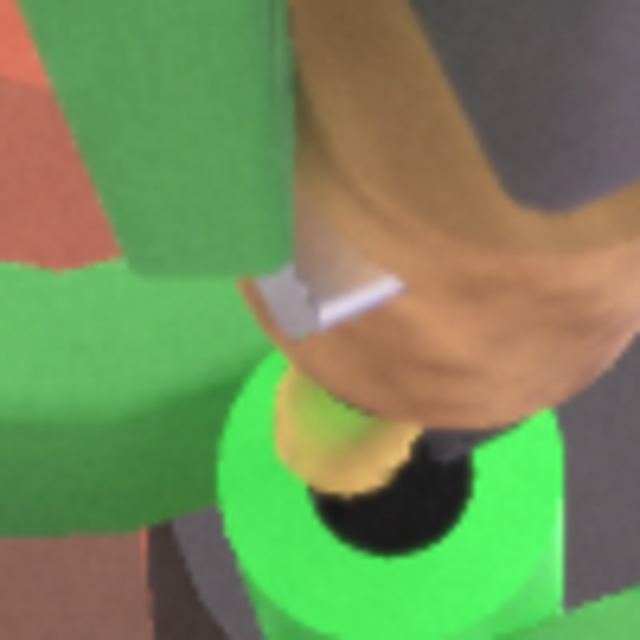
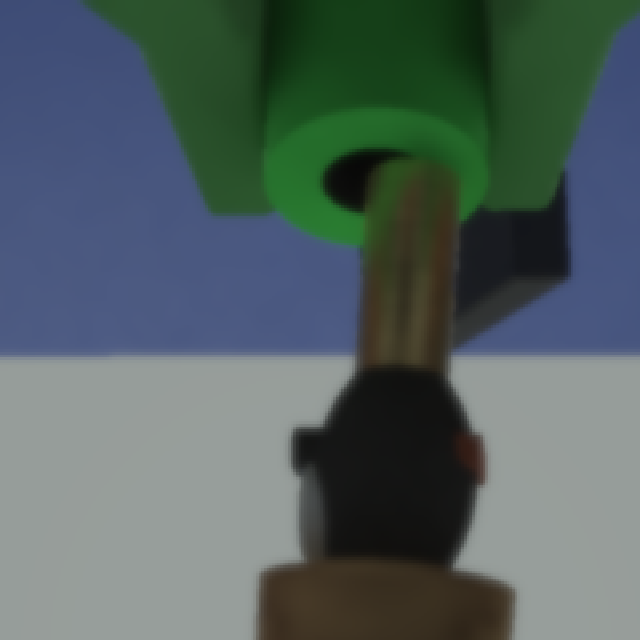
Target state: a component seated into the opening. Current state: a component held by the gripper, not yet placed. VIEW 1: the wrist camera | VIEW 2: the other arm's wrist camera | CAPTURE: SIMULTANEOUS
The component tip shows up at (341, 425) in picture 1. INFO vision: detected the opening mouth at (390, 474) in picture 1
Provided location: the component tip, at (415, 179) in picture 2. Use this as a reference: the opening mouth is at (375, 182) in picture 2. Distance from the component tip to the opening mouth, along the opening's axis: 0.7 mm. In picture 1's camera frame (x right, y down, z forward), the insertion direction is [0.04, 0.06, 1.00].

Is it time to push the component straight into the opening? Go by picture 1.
No. Swing the component's back end 11.1° left and 2.2° to the far side, pivoting on its tip. Shift the component 1.6 mm right and 2.2 mm to the near side. Then slide it straight in.
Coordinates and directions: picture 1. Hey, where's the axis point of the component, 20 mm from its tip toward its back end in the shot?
(416, 265)
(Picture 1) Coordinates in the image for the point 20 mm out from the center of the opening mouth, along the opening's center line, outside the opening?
(364, 320)
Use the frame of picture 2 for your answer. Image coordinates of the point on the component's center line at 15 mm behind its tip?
(399, 408)
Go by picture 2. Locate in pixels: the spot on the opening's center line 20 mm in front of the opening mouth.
(375, 465)
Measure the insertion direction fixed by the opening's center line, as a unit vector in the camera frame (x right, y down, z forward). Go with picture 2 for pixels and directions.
[0.01, -0.95, 0.32]
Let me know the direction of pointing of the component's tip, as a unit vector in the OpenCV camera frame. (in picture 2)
[0.07, -0.99, 0.14]
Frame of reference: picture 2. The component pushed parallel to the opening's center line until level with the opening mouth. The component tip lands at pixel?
(415, 170)
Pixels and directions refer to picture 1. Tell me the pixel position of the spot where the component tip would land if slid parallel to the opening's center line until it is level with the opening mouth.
(342, 430)
